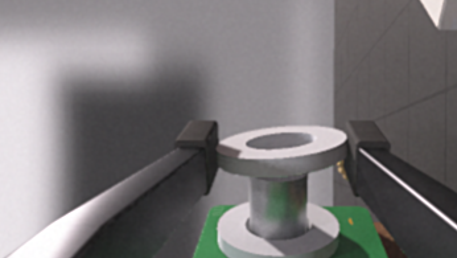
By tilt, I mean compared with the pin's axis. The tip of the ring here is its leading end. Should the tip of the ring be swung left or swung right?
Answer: It should be swung left.
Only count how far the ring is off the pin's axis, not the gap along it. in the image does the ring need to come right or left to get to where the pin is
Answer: left
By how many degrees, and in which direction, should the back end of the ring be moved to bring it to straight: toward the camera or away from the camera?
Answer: 4°, toward the camera
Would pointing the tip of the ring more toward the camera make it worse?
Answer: Yes
